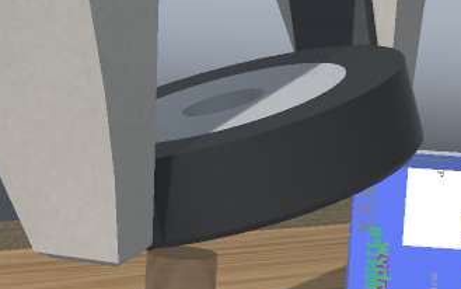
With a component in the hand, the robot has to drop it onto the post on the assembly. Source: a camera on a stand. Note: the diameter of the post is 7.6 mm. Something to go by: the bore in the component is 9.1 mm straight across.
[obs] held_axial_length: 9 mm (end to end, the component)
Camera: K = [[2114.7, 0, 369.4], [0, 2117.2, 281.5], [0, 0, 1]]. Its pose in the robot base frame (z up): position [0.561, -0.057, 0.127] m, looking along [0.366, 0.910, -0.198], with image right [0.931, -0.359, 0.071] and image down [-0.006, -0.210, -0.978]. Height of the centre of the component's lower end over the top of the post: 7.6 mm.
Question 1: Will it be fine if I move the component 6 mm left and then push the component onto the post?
No. Swing the component's rear end 18.3° right and 5.0° farther from the camera, pivoting on its bottom. Then make that move, and guide it straight on.

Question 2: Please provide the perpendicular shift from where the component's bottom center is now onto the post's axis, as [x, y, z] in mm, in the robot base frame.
[-6.2, 1.6, 0.0]

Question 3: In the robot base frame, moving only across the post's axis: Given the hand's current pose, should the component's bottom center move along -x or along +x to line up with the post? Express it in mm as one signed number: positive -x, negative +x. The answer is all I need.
6

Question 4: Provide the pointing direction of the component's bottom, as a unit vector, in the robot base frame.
[0.32, -0.02, -0.95]
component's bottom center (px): (246, 185)
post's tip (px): (182, 252)
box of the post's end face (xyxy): [146, 245, 217, 259]
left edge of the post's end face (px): (146, 250)
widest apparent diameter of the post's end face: 71 px
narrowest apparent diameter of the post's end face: 13 px
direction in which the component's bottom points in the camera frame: [0.24, 0.93, 0.29]
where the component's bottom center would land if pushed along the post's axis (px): (242, 255)
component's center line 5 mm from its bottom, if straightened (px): (249, 138)
